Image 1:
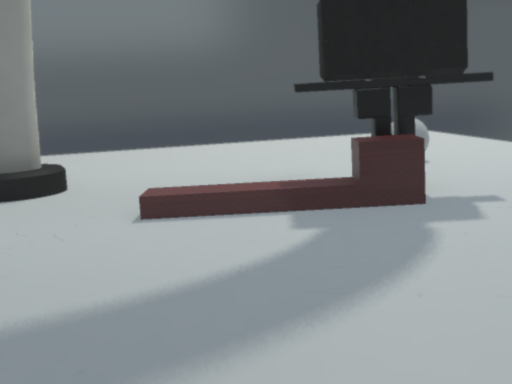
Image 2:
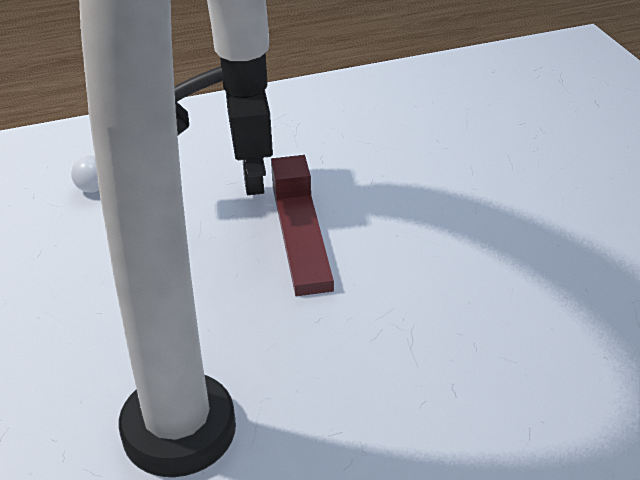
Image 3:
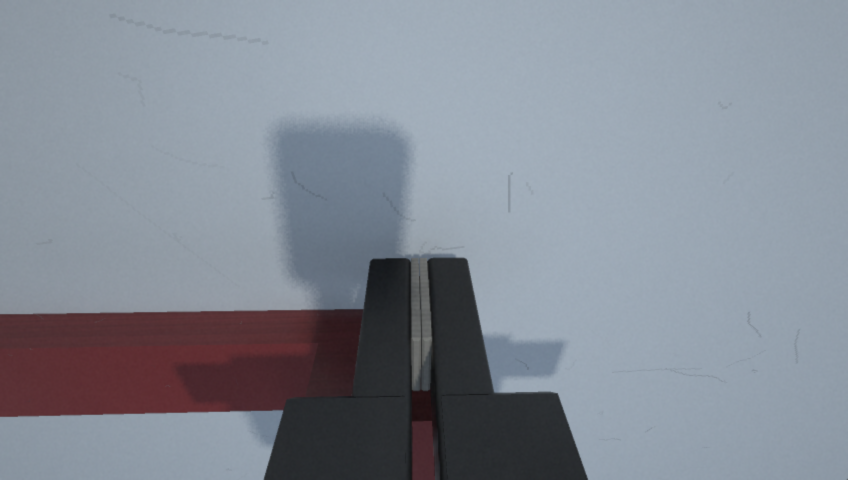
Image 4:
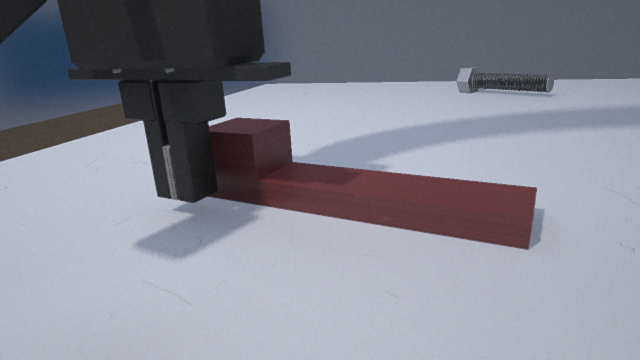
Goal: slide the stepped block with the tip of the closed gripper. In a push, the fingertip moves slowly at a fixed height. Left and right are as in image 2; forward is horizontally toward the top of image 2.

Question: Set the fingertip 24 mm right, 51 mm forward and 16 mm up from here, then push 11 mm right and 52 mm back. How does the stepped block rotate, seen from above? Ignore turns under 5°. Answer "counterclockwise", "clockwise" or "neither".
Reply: neither
